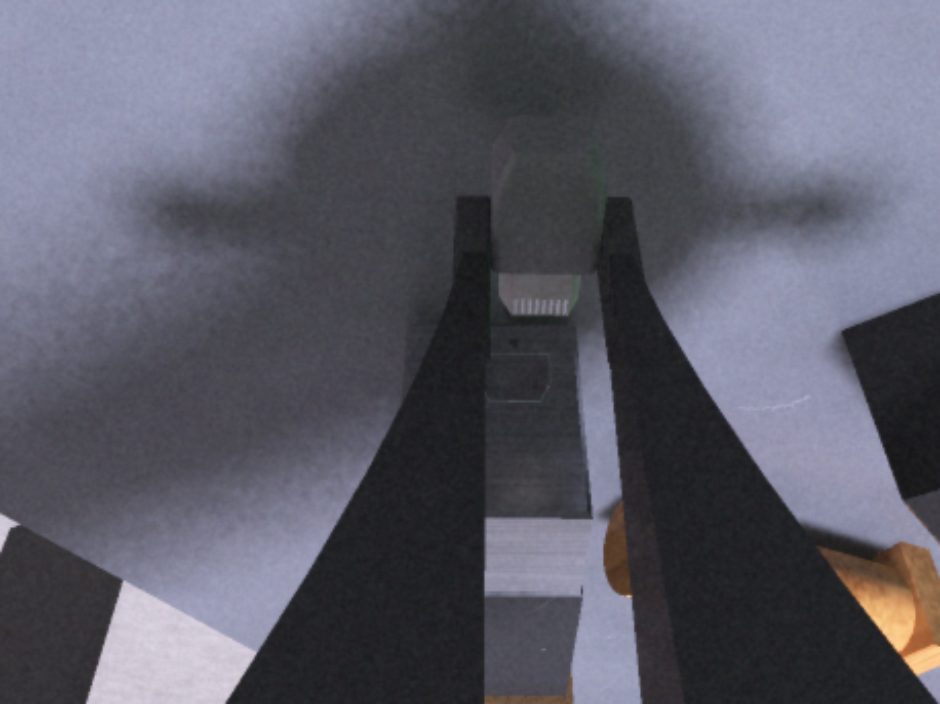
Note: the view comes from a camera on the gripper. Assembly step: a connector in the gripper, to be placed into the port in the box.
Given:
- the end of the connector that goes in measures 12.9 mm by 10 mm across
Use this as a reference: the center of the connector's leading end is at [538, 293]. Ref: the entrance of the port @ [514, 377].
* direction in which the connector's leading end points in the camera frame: [-0.01, 0.76, 0.65]
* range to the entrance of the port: 17.3 cm
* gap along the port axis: 2.95 cm
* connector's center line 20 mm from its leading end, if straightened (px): [543, 204]
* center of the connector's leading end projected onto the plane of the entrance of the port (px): [532, 397]

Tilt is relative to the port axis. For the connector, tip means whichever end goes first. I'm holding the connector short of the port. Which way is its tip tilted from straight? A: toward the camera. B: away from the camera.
A

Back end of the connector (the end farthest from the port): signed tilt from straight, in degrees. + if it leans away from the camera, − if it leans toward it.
3°

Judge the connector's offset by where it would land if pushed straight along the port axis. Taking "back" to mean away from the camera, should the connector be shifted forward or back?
back

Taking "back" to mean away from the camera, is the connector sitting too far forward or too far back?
too far forward

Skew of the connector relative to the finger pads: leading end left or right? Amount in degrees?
0 degrees
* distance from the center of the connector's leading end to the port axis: 0.56 cm
